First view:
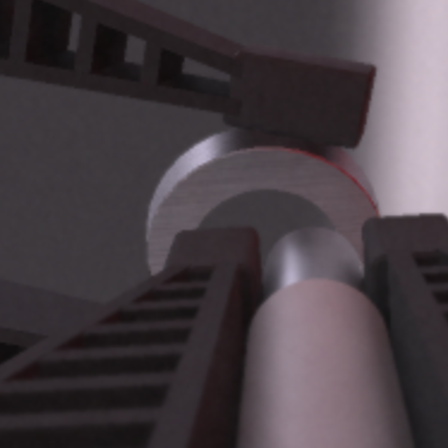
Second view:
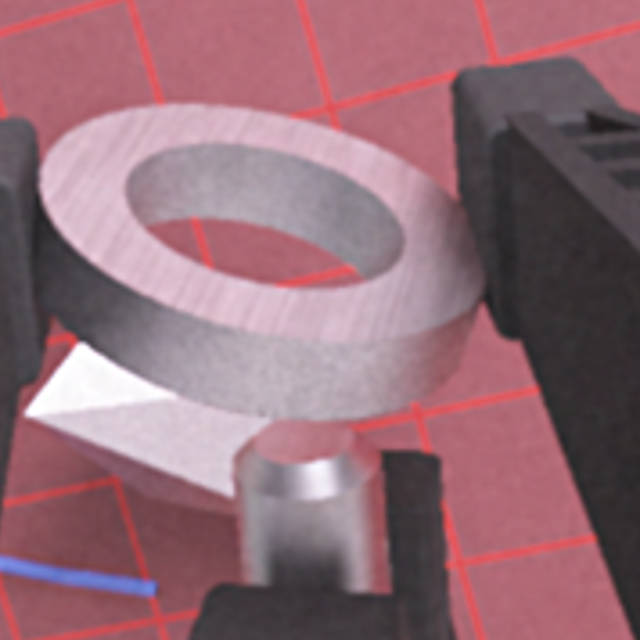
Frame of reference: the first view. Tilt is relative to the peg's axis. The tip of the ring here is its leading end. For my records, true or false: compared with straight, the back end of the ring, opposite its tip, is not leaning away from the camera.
True
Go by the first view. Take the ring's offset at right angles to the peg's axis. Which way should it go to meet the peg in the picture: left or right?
Right
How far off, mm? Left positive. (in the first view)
6.3 mm
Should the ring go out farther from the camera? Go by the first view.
No
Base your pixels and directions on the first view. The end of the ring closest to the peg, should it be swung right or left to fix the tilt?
It should be swung left.
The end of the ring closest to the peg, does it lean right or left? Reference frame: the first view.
It leans right.
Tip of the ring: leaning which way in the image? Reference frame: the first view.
Right
